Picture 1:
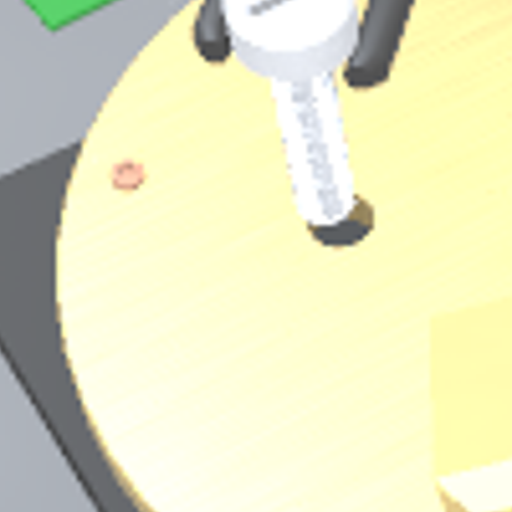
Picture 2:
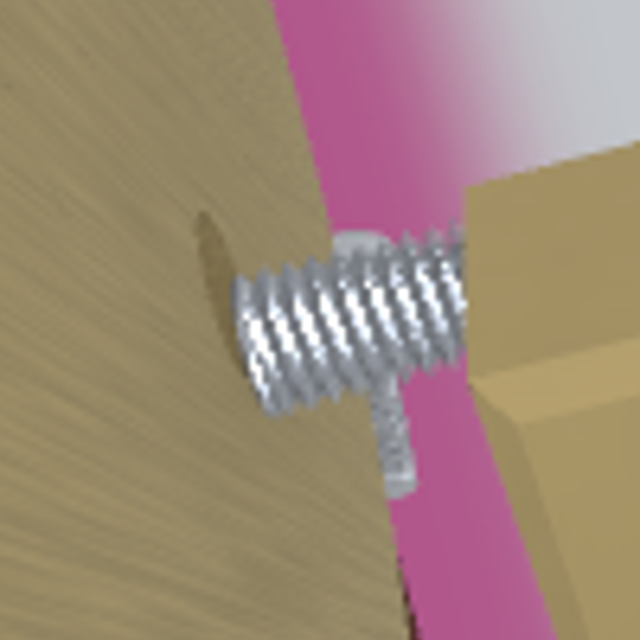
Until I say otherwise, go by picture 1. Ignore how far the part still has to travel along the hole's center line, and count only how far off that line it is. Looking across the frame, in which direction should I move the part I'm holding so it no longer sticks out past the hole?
To the right.
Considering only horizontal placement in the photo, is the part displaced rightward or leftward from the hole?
It's displaced leftward.
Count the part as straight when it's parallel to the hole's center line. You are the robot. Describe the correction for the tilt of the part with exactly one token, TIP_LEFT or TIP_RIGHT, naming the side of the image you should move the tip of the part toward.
TIP_LEFT
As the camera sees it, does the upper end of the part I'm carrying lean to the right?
No
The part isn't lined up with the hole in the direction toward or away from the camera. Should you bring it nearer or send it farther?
Nearer
